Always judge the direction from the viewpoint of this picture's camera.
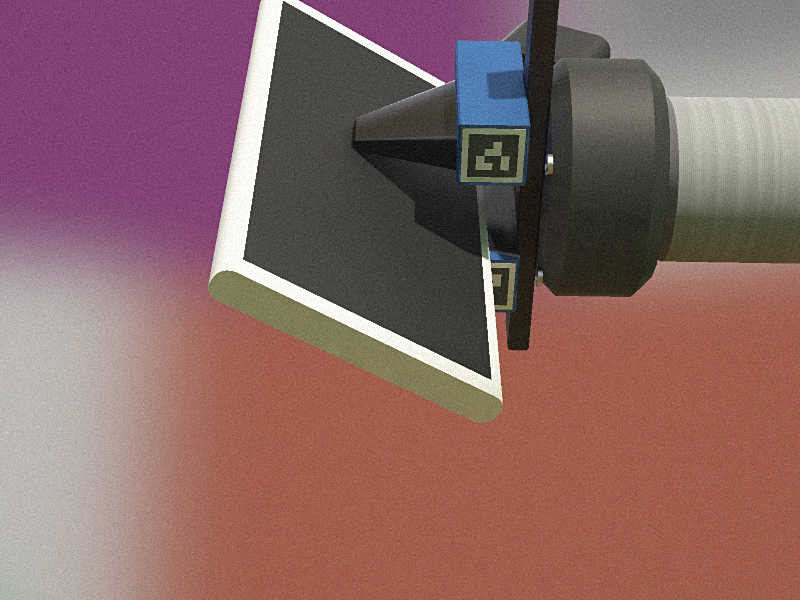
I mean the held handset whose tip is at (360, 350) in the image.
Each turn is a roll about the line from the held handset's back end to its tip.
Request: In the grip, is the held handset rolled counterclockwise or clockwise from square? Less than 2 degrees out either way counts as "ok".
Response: Clockwise
